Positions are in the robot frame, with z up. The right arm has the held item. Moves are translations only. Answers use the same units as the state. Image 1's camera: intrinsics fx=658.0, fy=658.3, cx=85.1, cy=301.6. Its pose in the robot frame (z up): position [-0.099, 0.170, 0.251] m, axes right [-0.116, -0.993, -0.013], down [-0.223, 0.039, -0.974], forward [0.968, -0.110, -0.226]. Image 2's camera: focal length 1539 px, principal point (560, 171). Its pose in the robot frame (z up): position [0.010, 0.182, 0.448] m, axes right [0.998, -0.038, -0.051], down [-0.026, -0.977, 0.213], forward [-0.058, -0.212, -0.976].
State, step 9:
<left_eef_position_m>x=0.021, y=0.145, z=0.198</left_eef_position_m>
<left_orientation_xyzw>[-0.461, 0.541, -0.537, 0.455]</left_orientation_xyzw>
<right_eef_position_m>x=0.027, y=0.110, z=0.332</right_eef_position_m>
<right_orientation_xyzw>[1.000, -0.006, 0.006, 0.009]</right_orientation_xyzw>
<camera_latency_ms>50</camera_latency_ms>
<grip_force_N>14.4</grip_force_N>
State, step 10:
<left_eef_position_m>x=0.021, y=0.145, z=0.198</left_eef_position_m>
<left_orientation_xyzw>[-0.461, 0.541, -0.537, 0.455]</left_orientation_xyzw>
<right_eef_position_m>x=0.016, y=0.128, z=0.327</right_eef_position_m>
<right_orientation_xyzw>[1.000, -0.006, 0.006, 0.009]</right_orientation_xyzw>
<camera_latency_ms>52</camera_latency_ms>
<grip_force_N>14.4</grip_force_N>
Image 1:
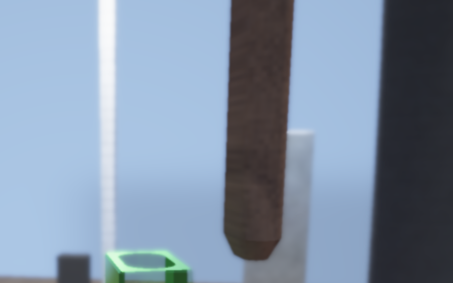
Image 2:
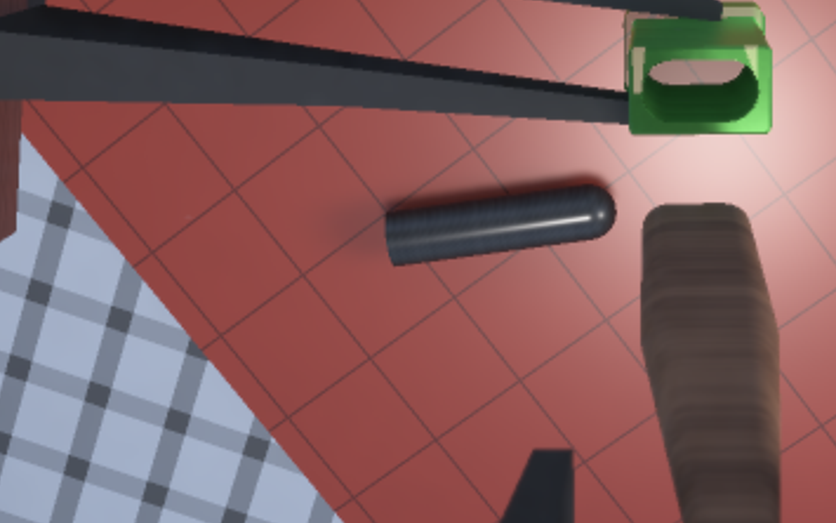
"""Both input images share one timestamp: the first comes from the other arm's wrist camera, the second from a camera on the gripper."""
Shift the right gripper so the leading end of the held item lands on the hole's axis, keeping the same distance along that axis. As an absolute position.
x=0.017, y=0.147, z=0.327
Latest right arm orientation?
[1.000, -0.006, 0.006, 0.009]
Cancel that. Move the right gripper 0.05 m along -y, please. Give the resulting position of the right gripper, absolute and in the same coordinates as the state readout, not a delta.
x=0.016, y=0.078, z=0.327
